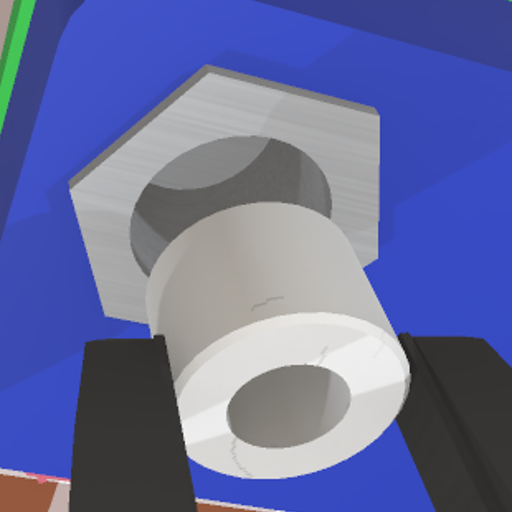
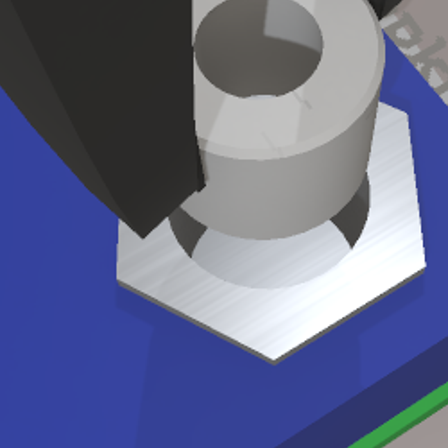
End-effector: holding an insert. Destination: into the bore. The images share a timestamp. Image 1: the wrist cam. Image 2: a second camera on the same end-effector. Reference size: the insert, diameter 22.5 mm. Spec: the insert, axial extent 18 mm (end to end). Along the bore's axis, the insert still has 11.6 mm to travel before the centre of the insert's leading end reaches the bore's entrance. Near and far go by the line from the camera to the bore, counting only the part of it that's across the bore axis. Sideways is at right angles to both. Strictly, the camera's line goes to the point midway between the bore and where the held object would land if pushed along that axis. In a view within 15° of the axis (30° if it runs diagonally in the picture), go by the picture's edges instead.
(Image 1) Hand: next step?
It's lined up and straight, so push it straight in.
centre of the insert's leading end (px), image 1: [249, 289]
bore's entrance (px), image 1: [229, 225]
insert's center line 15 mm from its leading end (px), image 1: [281, 388]
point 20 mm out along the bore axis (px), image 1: [266, 340]
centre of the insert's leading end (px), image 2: [263, 141]
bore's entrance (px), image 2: [267, 192]
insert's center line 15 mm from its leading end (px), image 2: [259, 60]
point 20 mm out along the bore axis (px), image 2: [262, 100]
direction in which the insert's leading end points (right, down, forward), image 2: [0.02, 0.47, 0.88]
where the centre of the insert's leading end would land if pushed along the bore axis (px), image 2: [265, 190]
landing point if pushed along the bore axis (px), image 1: [229, 227]
